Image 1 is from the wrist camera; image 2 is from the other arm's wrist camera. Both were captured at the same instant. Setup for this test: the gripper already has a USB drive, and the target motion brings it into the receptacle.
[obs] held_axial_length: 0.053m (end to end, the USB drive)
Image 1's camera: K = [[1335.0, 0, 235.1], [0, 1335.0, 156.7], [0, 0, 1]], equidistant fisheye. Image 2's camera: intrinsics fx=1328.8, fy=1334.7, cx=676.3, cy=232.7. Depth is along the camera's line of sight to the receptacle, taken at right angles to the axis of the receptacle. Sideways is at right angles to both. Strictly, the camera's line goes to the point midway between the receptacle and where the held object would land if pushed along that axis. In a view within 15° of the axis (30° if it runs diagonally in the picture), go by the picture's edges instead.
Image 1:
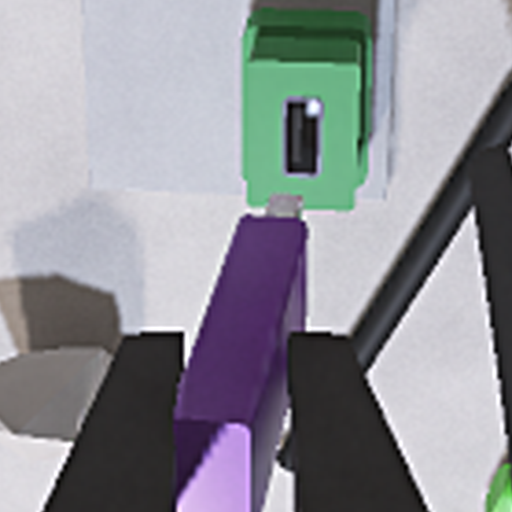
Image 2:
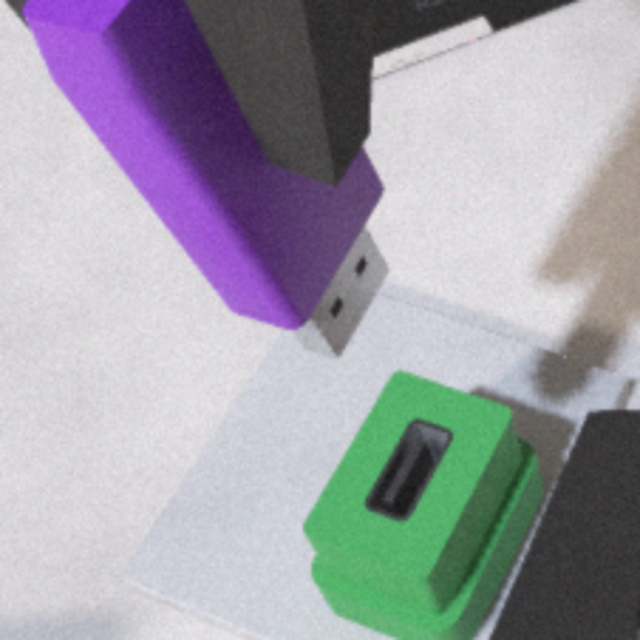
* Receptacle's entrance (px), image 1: [302, 137]
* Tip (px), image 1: [286, 231]
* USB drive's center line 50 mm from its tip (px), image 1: [218, 462]
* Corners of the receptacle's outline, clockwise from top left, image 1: [286, 100], [319, 101], [317, 174], [285, 173]
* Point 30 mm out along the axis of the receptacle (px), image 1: [293, 215]
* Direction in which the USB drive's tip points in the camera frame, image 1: [0.18, -0.44, 0.88]
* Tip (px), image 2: [348, 309]
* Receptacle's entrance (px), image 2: [409, 469]
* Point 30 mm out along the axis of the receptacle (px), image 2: [362, 348]
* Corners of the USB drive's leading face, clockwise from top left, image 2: [357, 260], [391, 269], [339, 361], [303, 350]
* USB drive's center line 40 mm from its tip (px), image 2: [194, 64]
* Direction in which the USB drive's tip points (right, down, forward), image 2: [0.12, 0.56, 0.82]
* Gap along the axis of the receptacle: 3.68 cm
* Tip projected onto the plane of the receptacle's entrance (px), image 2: [408, 463]
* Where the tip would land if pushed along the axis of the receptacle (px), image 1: [298, 133]
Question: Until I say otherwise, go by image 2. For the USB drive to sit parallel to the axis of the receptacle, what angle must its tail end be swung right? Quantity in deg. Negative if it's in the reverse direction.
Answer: 6
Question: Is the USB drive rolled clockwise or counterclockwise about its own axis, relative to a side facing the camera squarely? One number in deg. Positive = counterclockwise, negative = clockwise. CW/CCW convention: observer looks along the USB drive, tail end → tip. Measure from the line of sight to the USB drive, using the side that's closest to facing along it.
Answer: 35
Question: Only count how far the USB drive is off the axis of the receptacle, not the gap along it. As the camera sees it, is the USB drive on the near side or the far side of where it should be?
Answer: the far side
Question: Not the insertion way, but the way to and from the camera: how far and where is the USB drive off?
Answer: 0.9 mm too far from the camera
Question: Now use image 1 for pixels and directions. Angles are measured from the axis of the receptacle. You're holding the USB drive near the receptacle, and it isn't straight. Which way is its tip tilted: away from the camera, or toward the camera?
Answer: toward
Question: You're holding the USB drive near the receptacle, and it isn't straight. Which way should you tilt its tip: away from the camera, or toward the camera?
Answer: away
